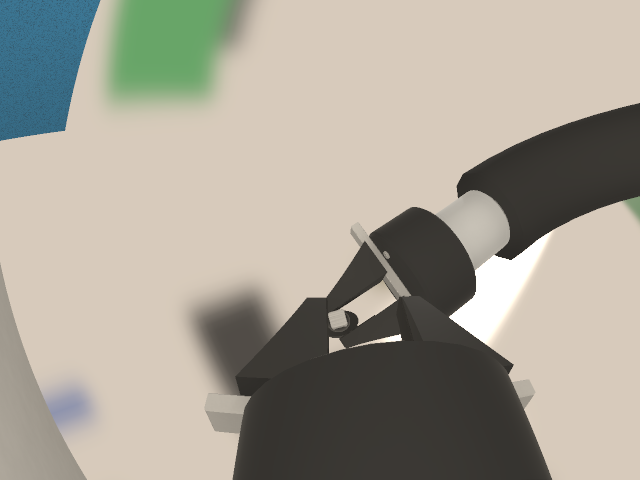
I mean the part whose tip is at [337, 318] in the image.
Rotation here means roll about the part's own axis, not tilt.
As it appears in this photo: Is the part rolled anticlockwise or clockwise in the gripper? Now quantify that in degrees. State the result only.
clockwise, 18°

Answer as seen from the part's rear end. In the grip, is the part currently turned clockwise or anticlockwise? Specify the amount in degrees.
anticlockwise, 18°
